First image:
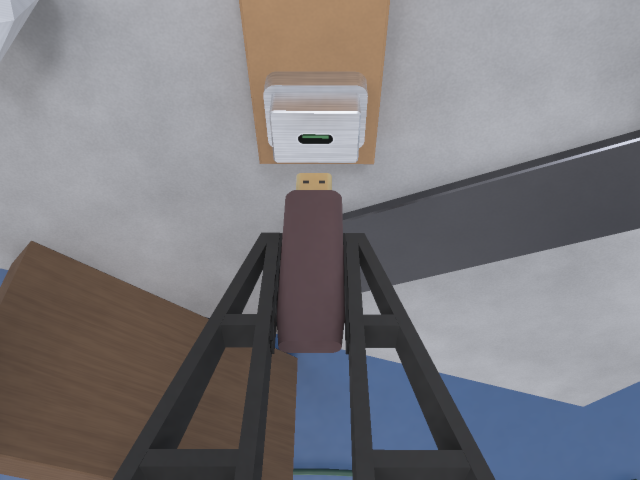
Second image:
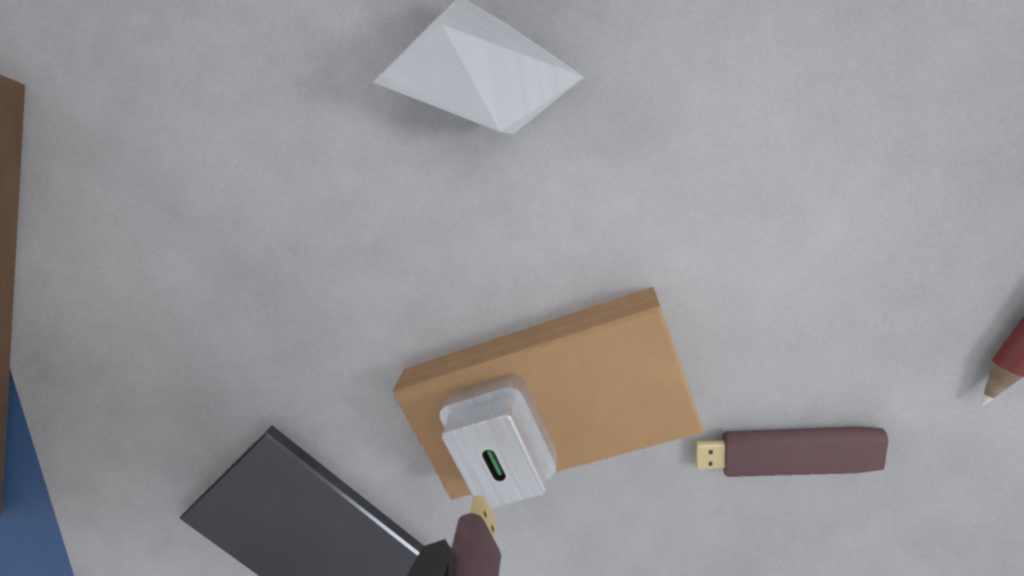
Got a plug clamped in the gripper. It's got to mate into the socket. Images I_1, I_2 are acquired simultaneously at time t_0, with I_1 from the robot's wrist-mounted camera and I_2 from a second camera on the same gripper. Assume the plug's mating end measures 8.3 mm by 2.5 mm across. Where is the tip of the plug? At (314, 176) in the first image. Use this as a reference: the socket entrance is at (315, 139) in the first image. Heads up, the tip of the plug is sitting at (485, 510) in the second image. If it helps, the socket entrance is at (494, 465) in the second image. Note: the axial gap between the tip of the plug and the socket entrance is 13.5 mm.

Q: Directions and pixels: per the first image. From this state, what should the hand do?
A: It's lined up and straight, so slide it straight in.
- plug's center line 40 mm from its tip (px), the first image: (310, 324)
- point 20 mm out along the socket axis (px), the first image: (314, 195)
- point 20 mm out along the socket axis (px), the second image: (481, 535)
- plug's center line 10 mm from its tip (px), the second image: (477, 550)
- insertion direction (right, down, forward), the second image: [0.09, -0.38, 0.92]
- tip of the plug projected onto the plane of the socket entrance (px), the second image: (493, 465)
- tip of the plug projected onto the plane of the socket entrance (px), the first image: (315, 139)
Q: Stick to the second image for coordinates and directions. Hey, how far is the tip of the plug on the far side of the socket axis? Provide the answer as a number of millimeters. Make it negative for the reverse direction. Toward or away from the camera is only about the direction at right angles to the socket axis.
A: 0.0
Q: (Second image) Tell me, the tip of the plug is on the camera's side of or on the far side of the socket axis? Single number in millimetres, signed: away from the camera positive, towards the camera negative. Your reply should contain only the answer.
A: 0.0
